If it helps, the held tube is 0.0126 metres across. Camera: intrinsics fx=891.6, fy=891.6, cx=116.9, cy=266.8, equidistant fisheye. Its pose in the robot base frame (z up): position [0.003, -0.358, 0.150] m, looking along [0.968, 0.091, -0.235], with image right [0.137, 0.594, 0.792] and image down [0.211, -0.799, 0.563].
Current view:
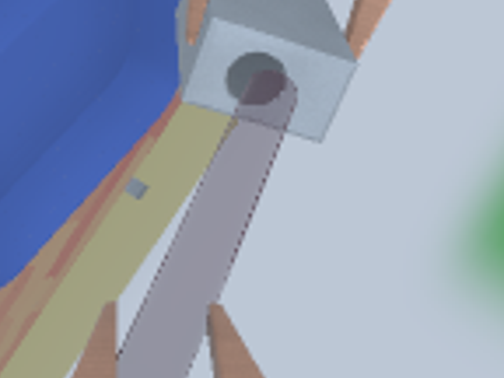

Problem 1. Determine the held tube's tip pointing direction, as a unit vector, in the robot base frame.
[0.51, 0.82, -0.25]

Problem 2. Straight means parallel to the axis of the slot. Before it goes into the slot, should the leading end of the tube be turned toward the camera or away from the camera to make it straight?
away

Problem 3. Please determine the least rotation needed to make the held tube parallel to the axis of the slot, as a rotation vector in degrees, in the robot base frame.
[-16, 6, -14]

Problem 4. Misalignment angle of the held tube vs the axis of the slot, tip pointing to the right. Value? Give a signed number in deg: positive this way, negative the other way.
21.4

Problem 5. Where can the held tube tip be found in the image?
(273, 90)

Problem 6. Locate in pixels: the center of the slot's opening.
(256, 80)

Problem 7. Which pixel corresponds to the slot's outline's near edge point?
(249, 54)

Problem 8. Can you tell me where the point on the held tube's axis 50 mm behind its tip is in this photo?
(214, 226)

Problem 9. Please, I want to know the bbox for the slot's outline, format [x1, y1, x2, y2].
[226, 53, 285, 106]

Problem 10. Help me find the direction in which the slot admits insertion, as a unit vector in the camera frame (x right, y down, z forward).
[0.03, -0.61, 0.79]

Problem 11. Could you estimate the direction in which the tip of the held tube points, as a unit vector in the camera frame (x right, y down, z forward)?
[0.36, -0.69, 0.63]

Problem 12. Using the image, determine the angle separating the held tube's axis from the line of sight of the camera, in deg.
36.4°

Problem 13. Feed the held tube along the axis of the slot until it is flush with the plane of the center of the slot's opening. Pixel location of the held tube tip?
(270, 80)

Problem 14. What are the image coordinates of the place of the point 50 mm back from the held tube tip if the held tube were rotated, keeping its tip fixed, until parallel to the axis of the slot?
(302, 203)

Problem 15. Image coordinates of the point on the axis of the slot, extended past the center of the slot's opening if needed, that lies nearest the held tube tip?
(258, 90)

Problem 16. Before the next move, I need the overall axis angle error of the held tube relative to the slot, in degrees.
21.7°
